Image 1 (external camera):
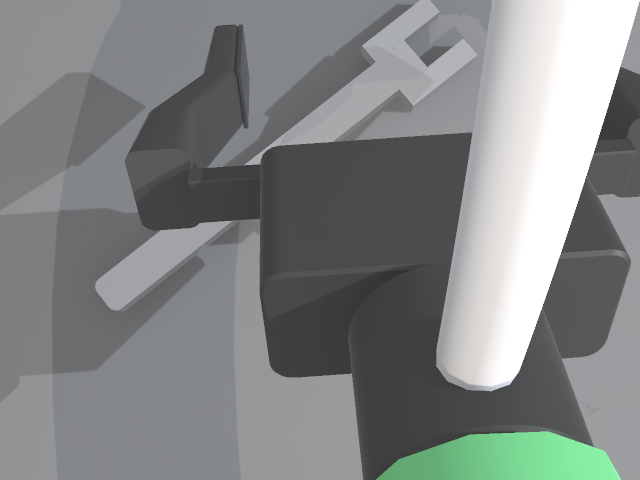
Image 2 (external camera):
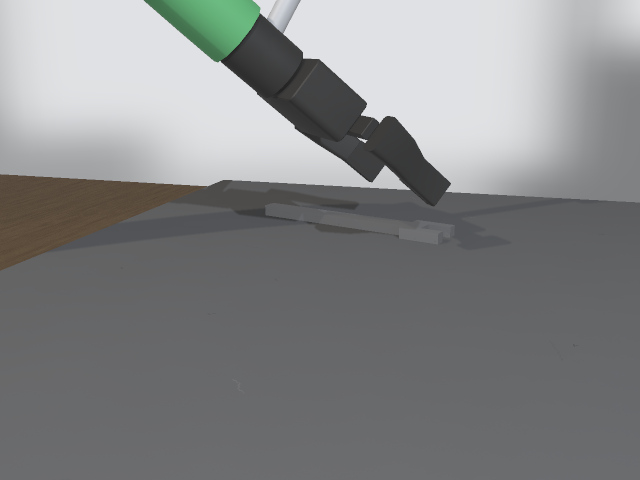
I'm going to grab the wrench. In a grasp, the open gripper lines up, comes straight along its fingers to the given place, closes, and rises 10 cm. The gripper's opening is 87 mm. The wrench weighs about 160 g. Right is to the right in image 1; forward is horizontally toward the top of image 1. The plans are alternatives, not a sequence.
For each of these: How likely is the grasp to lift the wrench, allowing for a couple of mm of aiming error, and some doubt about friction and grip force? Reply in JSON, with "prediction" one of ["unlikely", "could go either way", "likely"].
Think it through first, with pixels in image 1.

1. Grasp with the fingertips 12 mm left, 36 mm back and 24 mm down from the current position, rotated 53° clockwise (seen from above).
Open fingertips: (261, 77) and (424, 258)
Their height above the table: 15 mm
Way in: clear.
The fingers overlap it by 1 mm from their tips.
They meet a corner or a slope.
That's too steep for friction to hold.
Answer: {"prediction": "unlikely"}

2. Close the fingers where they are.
Open fingertips: (246, 52) and (510, 34)
Their height above the table: 39 mm
Way in: clear.
Between the pads: nothing. They close 30 mm to the side of it.
Answer: {"prediction": "unlikely"}

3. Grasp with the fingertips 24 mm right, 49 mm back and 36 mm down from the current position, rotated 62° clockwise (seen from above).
Open fingertips: (374, 111) and (503, 310)
Their height above the table: 3 mm
Way in: a finger hits the wrench at (315, 119).
Answer: {"prediction": "unlikely"}

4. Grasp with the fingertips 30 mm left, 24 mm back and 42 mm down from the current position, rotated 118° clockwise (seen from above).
Open fingertips: (245, 251) and (338, 46)
Their height above the table: -3 mm
Way in: a finger hits the wrench at (161, 229).
Answer: {"prediction": "unlikely"}
